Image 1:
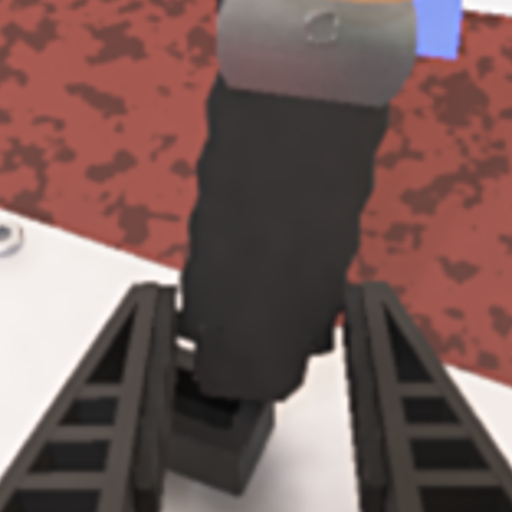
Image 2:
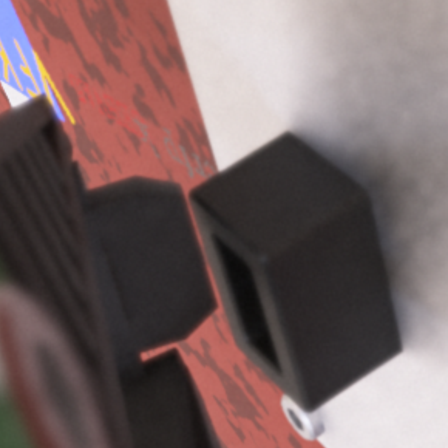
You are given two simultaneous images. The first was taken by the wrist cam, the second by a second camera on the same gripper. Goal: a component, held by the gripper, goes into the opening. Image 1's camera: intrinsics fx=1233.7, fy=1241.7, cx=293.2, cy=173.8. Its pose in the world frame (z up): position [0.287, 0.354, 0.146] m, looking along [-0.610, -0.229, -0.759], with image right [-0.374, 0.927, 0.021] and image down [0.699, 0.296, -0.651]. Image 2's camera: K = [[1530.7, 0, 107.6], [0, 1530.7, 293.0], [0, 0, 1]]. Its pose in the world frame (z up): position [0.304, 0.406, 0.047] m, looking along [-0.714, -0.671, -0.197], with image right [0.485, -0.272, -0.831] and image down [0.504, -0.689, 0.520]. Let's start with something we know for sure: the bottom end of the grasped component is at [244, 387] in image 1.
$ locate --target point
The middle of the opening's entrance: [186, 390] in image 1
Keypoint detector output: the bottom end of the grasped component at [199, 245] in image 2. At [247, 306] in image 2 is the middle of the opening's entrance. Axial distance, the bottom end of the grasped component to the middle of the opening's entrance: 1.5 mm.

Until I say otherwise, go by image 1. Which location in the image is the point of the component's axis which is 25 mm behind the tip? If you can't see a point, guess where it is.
[278, 216]
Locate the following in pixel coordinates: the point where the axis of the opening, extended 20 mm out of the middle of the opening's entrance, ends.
[177, 296]
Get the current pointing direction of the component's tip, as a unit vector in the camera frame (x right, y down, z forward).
[-0.17, 0.85, 0.50]
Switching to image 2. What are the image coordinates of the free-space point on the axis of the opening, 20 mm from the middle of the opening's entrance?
[50, 432]
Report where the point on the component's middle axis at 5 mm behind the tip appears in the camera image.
[141, 263]
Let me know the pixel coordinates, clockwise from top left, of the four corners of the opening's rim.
[210, 231], [249, 266], [283, 378], [245, 342]
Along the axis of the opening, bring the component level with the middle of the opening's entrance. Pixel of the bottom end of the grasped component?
[214, 235]
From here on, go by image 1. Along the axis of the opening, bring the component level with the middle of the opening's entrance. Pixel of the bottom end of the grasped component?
[244, 394]
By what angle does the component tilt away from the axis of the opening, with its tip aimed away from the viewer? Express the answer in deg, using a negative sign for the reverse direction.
-18
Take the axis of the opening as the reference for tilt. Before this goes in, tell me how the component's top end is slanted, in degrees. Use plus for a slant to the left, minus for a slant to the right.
-10°
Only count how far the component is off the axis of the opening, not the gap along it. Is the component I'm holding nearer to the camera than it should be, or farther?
It's nearer than it should be.
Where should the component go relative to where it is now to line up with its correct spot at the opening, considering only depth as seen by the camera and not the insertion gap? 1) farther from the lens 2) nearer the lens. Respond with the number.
1
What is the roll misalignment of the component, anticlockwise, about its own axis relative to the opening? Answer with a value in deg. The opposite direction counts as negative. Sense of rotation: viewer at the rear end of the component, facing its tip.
+23
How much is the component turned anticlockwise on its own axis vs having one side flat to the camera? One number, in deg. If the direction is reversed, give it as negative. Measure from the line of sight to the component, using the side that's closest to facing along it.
+8
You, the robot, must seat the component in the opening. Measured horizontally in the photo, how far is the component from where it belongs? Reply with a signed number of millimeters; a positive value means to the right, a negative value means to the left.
+7 mm
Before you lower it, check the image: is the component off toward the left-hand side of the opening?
No
